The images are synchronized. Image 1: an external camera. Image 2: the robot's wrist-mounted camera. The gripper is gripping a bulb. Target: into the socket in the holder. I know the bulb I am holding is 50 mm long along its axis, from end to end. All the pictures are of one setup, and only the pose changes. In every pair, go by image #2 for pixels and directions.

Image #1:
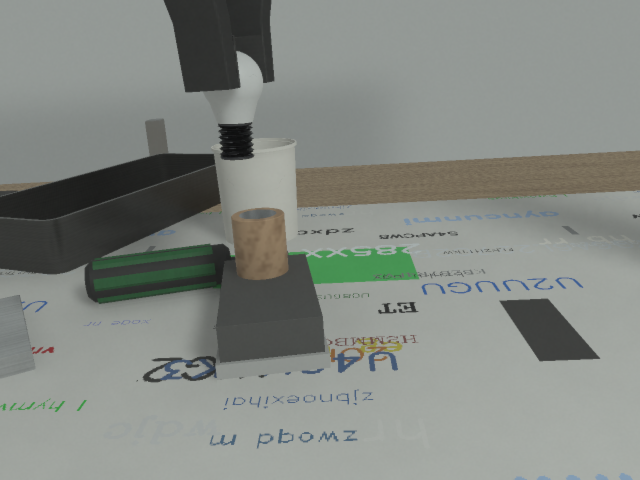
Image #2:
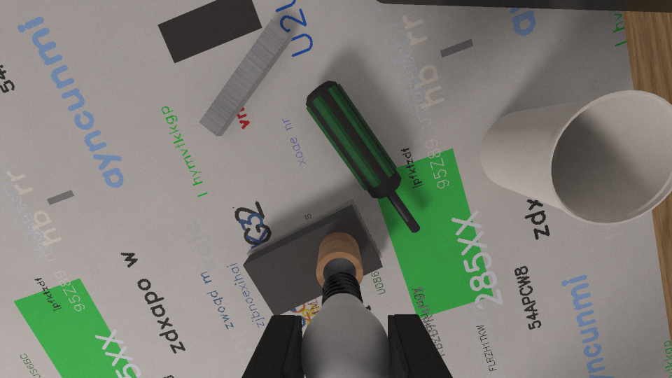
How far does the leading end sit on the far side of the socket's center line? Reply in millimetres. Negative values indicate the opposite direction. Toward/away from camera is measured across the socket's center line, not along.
-8

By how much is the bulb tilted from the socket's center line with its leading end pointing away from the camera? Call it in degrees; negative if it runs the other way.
-1.3

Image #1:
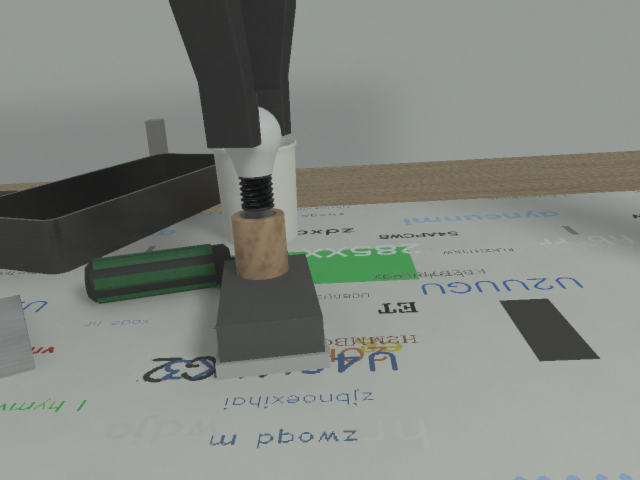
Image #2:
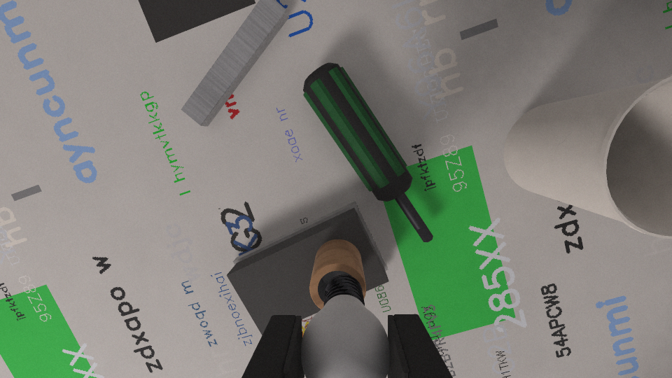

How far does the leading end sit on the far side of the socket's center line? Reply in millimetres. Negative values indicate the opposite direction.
-1

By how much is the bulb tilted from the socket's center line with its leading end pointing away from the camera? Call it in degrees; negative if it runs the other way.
0.4
